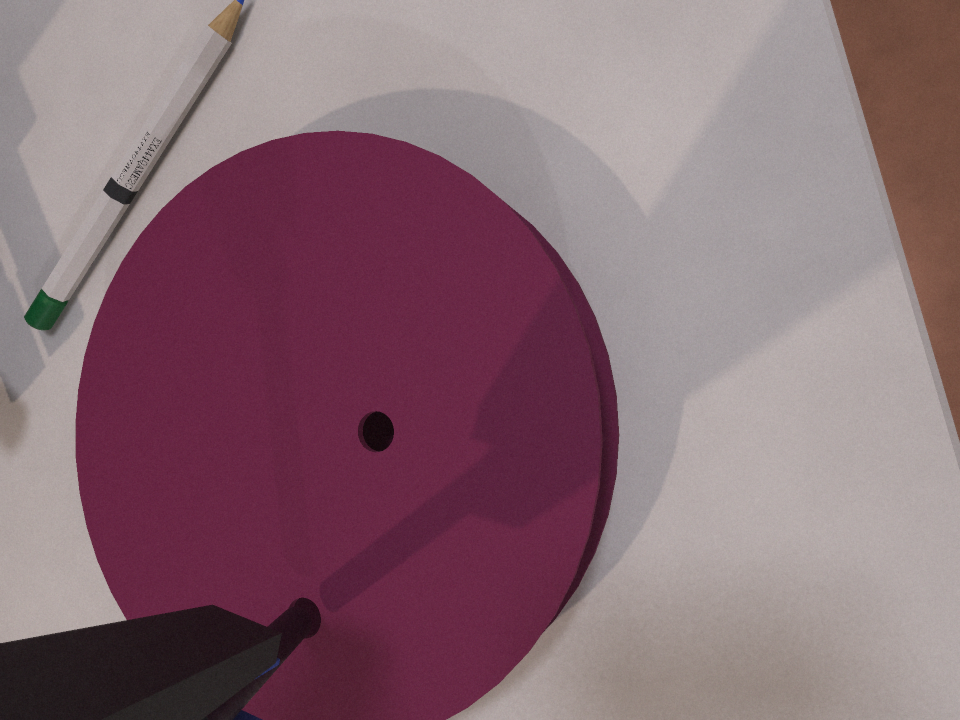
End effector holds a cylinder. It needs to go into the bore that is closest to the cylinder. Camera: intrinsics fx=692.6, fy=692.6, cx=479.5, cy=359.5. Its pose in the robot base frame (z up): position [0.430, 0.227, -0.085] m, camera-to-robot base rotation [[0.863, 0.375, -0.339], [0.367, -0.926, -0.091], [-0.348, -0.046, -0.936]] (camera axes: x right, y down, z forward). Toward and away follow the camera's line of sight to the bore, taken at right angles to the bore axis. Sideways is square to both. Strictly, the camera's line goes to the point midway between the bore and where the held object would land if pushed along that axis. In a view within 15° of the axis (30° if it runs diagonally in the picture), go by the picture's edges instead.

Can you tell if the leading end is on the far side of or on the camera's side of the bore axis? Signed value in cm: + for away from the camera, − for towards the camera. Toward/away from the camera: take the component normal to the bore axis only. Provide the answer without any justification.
-0.34

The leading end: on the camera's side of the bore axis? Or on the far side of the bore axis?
Camera's side

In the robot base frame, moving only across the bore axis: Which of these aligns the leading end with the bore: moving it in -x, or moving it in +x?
-x

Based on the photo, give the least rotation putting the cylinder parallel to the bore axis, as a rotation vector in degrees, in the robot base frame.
[13, -18, 0]

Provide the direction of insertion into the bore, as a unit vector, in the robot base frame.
[0.00, 0.00, -1.00]

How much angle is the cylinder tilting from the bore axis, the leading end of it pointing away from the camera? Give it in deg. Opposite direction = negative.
21

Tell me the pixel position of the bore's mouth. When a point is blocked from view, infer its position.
(303, 617)

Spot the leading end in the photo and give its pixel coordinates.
(295, 623)

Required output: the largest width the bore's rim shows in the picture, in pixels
41 px

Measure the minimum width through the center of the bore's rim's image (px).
33 px

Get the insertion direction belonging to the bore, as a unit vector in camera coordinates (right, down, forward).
[0.35, 0.05, 0.94]

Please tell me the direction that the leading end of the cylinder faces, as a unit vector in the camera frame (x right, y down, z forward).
[-0.02, 0.13, 0.99]

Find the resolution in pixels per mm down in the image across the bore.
4.0

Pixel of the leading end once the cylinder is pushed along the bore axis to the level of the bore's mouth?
(314, 613)

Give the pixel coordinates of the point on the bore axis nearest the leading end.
(284, 627)
